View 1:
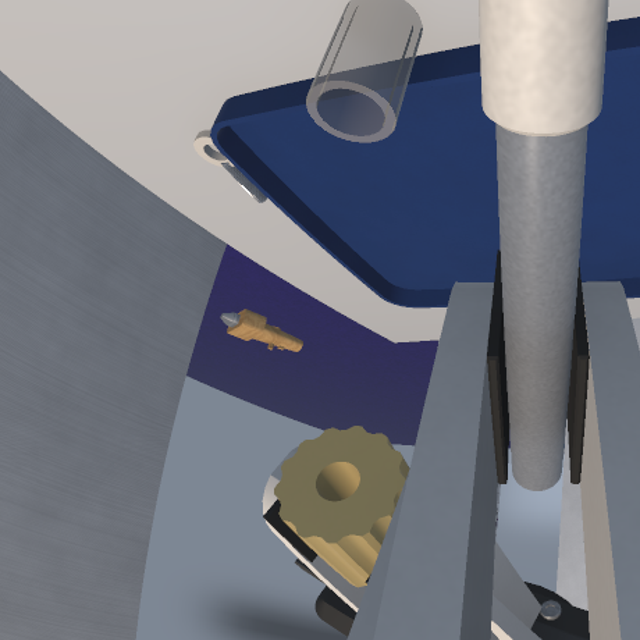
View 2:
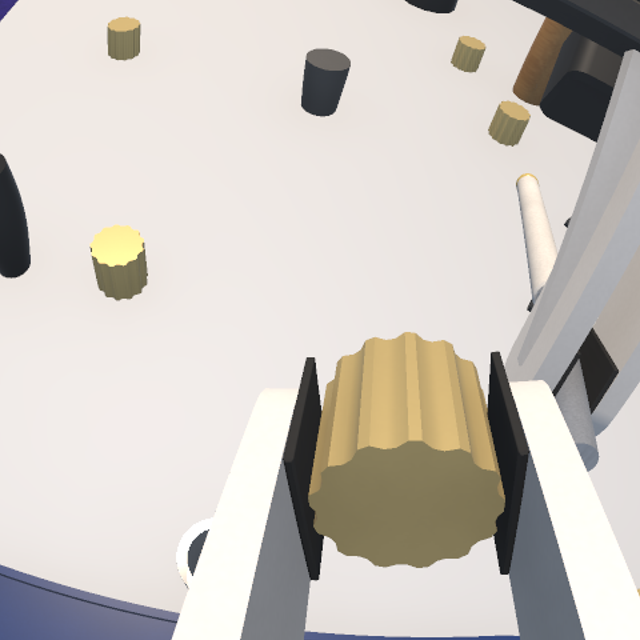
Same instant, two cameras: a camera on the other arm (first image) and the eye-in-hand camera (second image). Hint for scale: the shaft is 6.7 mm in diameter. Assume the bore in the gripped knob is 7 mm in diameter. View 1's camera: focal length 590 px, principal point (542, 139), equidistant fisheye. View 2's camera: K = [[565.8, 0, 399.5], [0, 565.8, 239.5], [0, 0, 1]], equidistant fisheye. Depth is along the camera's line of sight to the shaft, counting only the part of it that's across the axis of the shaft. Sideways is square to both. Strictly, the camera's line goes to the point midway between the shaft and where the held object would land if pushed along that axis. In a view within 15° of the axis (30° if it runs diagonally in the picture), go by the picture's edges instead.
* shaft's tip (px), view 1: (537, 469)
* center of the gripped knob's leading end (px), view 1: (337, 481)
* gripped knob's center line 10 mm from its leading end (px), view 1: (362, 512)
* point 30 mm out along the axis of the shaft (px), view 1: (536, 541)
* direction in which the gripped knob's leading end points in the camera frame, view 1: [-0.14, -0.88, -0.46]
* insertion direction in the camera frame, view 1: [0.01, -0.86, -0.52]
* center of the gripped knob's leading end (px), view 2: (404, 399)
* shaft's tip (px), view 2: (577, 459)
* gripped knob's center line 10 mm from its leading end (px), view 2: (406, 450)
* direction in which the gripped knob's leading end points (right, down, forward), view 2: [-0.01, -0.37, 0.93]
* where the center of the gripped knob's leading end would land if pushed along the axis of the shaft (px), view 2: (409, 379)
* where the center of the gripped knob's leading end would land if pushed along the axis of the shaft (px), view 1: (329, 467)

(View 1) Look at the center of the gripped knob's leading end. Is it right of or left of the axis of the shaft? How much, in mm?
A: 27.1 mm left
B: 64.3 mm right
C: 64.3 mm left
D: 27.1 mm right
A

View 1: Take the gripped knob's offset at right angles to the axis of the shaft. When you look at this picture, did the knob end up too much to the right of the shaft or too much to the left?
left

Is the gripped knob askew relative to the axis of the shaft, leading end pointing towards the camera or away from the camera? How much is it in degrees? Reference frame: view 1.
6.4° away
